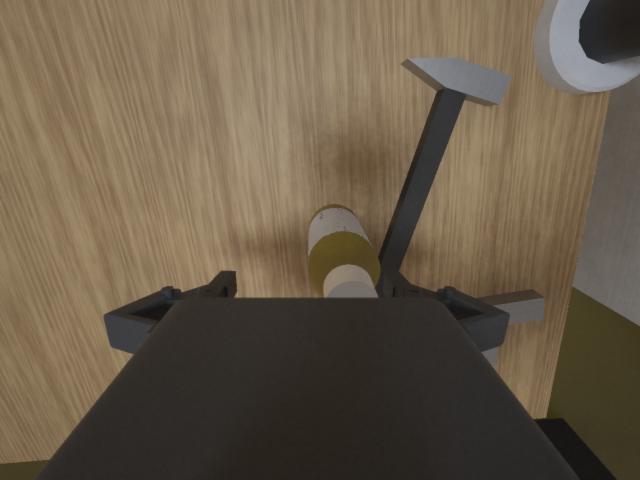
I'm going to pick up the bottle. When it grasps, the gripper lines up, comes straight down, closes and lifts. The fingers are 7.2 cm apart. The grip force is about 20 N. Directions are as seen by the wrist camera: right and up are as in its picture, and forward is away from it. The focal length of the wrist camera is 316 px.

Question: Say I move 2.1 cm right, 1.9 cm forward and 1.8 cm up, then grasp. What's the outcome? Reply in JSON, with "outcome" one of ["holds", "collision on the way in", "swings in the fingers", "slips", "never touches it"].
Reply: {"outcome": "never touches it"}

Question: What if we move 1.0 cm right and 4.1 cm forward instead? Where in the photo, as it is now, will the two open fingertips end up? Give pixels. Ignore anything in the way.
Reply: (270, 272) and (386, 272)

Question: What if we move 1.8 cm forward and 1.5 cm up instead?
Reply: (245, 249) and (376, 249)

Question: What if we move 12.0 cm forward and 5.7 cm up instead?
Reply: (273, 197) and (355, 198)

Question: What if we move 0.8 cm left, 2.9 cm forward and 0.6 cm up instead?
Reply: (235, 263) and (359, 263)

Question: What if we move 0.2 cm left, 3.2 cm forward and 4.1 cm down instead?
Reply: (247, 343) and (369, 342)

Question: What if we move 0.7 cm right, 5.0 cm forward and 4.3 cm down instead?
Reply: (268, 336) and (379, 336)

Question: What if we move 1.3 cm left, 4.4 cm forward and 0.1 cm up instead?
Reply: (234, 269) and (349, 269)

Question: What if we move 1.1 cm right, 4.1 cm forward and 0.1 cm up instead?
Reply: (271, 270) and (388, 270)
